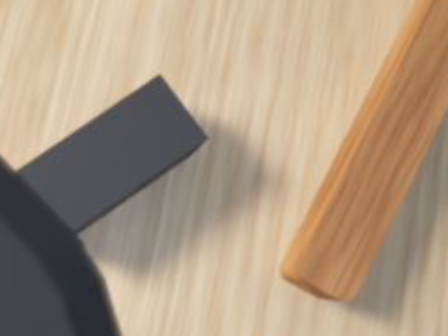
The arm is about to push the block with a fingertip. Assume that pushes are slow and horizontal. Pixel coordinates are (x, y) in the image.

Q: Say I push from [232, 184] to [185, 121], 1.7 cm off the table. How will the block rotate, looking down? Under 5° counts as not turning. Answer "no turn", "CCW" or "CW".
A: CCW
